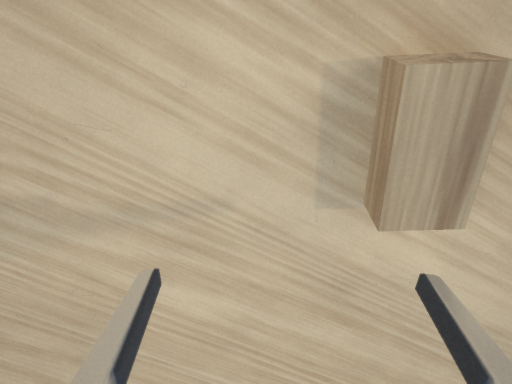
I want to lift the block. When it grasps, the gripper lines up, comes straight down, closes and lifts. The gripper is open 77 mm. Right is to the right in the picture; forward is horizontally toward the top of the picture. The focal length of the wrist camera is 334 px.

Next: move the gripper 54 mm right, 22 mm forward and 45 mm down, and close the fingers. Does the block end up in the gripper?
Yes

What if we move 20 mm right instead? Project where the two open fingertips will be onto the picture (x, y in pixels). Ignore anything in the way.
(228, 276) and (485, 280)

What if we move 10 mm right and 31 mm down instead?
(208, 219) and (410, 222)

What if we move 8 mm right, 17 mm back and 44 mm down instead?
(209, 233) and (384, 237)

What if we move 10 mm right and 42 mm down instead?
(210, 204) and (398, 207)
